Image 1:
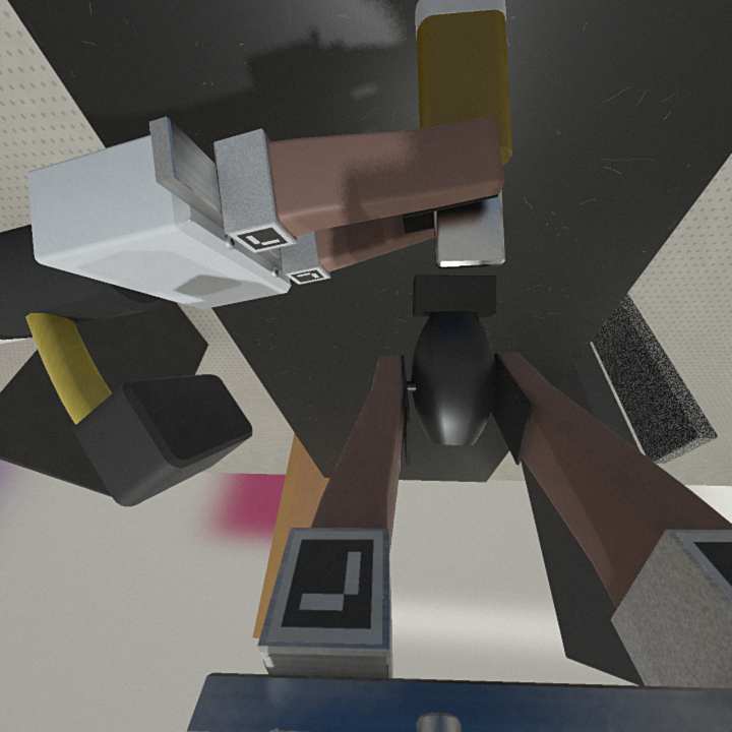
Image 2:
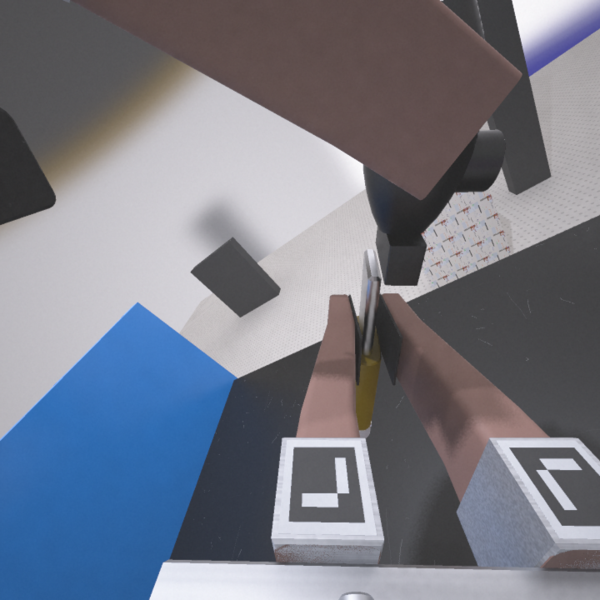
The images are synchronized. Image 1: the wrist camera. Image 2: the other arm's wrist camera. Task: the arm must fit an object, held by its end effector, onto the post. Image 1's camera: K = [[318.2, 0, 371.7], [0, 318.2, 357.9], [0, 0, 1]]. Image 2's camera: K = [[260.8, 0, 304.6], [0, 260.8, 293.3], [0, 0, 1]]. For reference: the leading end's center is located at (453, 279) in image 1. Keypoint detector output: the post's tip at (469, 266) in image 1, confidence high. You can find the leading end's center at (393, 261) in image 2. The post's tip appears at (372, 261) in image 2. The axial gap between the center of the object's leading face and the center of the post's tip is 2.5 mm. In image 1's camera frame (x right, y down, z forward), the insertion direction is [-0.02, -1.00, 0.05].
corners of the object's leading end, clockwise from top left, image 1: (414, 274), (497, 275), (488, 283), (413, 282)
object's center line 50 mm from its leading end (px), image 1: (451, 412)
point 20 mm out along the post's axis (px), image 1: (472, 321)
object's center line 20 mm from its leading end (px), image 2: (403, 204)
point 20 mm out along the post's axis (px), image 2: (377, 207)
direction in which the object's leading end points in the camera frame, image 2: [0.06, 0.79, 0.61]
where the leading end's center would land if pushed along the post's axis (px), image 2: (392, 267)
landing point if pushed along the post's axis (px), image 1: (452, 272)
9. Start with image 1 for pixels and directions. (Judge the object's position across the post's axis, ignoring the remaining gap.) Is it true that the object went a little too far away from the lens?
Yes
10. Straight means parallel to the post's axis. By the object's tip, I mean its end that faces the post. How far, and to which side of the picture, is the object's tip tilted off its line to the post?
3° to the right
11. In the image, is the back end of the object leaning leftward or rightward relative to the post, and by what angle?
Leftward, 3°
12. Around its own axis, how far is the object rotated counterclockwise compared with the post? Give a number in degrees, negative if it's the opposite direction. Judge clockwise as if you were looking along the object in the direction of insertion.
0
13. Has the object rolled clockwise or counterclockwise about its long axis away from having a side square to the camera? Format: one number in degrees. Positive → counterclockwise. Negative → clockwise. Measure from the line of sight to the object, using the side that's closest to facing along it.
-11
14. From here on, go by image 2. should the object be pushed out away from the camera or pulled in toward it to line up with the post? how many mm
pushed out away from the camera, 3 mm
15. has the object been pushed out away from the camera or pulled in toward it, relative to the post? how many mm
pulled in toward the camera, 3 mm
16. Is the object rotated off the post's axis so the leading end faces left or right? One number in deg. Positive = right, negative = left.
-1
